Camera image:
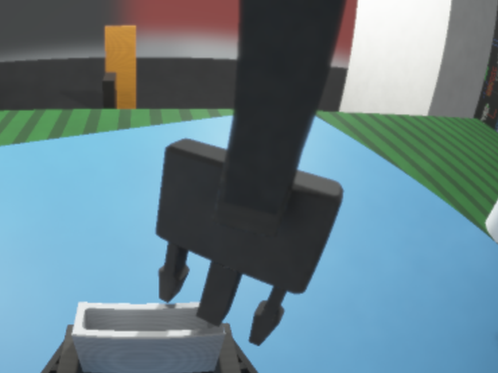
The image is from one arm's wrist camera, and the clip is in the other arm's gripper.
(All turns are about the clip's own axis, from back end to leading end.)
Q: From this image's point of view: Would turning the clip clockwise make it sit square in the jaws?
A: No
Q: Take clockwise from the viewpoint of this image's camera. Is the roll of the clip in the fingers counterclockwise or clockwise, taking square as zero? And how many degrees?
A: Clockwise, 13°
